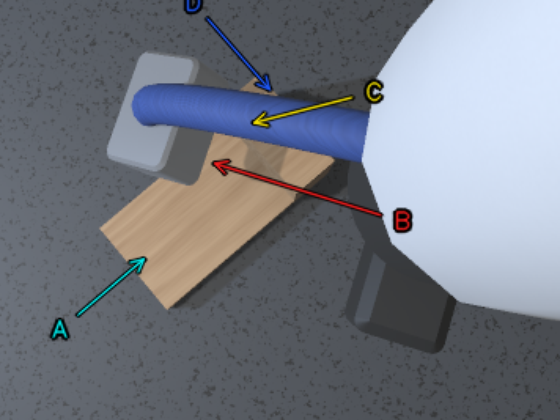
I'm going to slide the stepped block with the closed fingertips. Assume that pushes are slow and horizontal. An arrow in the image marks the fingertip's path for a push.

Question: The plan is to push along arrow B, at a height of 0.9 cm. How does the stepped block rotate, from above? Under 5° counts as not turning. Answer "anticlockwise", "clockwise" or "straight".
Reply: anticlockwise
